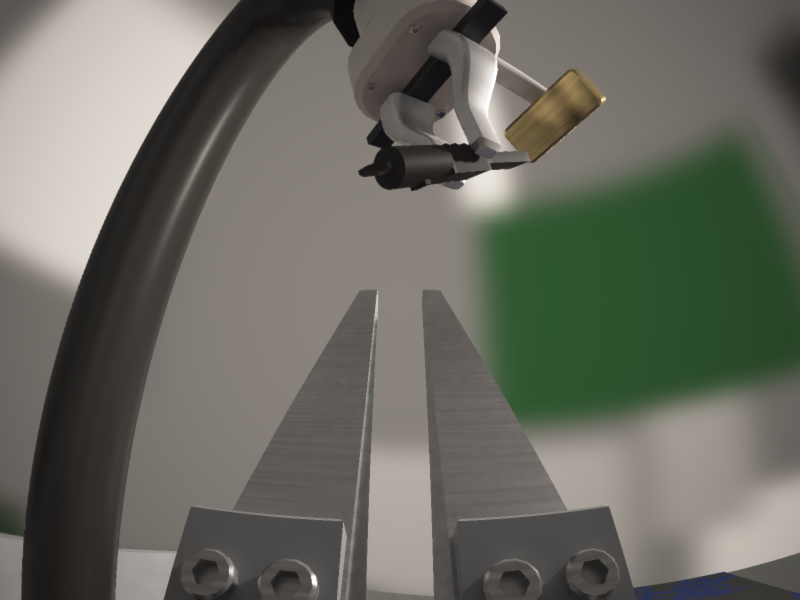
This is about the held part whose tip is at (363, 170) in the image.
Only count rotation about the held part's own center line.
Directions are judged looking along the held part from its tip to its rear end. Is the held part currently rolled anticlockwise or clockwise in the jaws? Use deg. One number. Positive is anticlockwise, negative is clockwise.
-20
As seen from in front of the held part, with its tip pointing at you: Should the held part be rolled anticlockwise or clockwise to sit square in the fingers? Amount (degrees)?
20° anticlockwise
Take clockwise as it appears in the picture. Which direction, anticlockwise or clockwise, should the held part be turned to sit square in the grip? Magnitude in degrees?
20° anticlockwise
